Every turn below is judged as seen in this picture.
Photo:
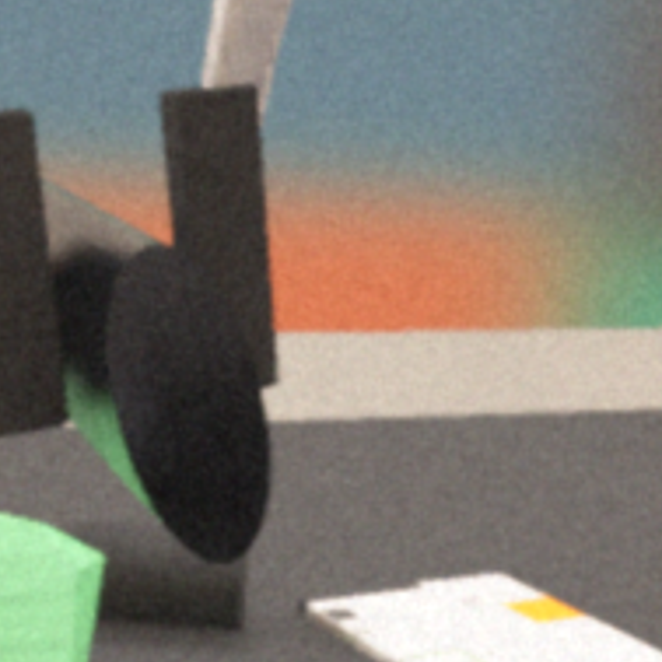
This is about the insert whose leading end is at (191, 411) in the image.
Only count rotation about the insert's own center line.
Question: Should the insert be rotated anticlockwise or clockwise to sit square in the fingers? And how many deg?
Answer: Clockwise, 11°
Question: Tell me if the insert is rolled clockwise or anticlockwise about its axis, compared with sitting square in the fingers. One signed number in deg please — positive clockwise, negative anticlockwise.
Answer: -11
